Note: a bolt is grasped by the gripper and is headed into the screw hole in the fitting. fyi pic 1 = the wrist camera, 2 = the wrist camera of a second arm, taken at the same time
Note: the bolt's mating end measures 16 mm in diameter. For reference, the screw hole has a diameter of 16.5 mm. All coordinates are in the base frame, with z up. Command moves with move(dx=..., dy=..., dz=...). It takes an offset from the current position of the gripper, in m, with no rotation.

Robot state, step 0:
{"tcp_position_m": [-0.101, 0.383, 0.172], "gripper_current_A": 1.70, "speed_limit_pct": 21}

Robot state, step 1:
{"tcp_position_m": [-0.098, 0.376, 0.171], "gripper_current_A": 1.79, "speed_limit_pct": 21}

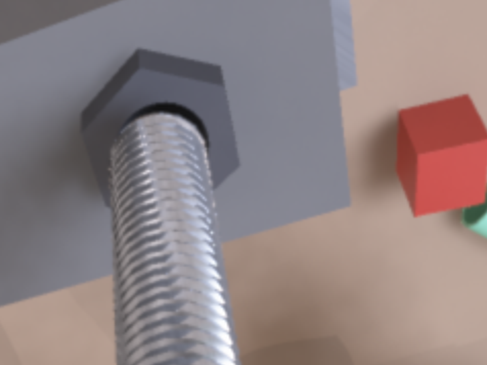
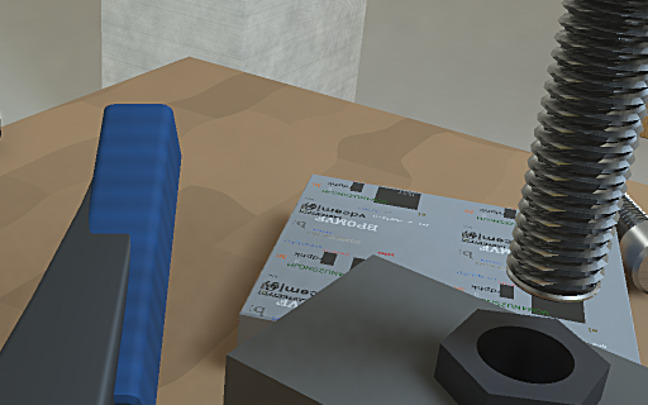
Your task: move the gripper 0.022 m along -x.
move(dx=-0.022, dy=0.000, dz=0.000)
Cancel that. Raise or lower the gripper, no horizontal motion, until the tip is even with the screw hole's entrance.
move(dx=0.000, dy=0.000, dz=-0.012)
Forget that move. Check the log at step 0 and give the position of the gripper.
[-0.101, 0.383, 0.172]
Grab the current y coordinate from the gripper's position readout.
0.376
